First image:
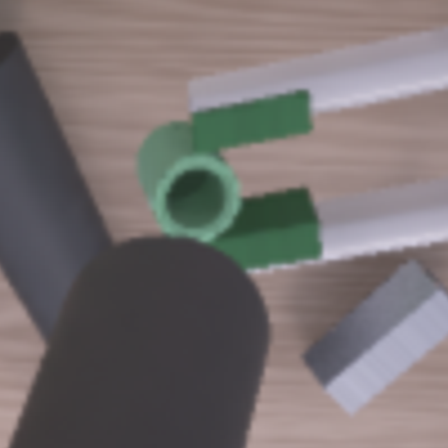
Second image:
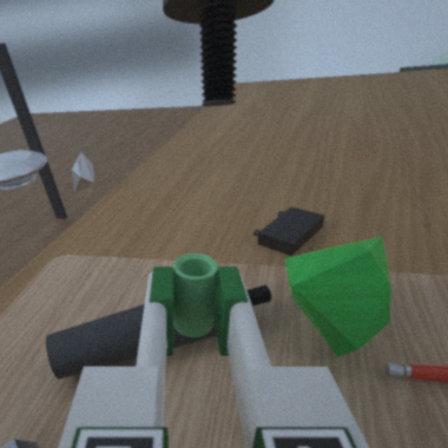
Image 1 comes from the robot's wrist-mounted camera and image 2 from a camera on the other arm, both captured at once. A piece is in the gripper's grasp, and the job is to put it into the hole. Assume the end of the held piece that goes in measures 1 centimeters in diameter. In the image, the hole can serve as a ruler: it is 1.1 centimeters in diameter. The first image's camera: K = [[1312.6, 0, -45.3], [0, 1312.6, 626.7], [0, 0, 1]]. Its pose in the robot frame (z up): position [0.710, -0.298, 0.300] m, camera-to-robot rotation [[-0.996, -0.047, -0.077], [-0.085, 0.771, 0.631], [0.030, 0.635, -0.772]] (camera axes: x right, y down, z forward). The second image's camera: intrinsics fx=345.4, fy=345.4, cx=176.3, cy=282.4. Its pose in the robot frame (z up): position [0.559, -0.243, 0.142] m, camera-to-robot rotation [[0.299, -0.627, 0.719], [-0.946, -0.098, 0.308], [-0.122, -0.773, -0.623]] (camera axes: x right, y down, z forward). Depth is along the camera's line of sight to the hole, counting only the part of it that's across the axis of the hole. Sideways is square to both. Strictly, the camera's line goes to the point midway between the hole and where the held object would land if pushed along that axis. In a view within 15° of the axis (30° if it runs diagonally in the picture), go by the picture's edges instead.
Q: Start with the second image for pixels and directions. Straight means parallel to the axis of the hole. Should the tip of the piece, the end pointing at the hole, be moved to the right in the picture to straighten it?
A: No

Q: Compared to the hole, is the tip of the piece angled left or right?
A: Right.

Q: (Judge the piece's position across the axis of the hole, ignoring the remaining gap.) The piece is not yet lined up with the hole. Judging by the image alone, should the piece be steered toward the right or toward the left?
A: Toward the left

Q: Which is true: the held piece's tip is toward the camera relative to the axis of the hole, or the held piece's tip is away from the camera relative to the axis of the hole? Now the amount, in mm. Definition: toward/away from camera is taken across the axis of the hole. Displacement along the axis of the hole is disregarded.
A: Away, 9 mm

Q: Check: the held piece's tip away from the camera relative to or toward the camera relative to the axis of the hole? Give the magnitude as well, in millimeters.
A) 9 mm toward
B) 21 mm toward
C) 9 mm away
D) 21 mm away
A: C

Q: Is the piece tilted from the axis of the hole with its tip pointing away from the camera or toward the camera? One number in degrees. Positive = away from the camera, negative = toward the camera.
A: -15

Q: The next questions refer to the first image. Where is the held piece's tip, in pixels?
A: [184, 266]

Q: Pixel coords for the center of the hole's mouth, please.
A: [196, 200]

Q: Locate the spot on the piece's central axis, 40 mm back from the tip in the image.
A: [143, 399]

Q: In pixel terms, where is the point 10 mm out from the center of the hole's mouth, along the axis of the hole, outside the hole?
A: [205, 215]

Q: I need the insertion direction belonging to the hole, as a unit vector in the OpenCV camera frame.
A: [0.01, -0.54, 0.84]

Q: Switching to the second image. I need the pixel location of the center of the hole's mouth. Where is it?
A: [195, 265]

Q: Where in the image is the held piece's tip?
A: [218, 104]

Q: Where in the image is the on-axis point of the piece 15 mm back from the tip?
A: [218, 41]

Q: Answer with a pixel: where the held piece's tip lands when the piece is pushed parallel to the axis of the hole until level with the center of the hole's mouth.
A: [208, 251]

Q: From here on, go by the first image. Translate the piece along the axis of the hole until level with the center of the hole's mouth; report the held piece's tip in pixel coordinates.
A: [145, 181]

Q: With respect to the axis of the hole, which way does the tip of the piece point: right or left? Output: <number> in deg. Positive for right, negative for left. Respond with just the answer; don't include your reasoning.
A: 16

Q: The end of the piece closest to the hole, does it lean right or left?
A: It leans right.
